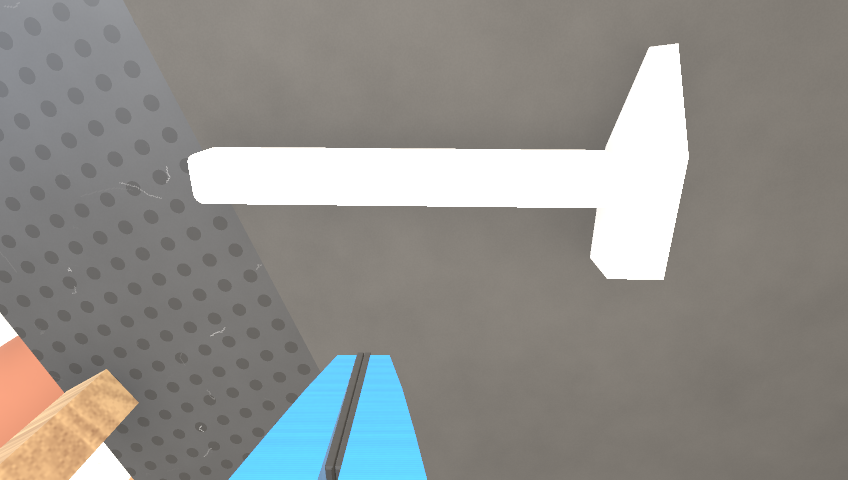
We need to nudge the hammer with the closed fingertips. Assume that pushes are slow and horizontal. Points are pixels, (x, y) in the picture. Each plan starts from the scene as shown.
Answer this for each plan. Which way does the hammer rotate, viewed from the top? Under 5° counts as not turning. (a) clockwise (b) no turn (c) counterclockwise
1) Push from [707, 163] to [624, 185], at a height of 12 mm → b
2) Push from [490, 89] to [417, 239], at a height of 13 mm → c
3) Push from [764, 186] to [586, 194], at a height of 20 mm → b
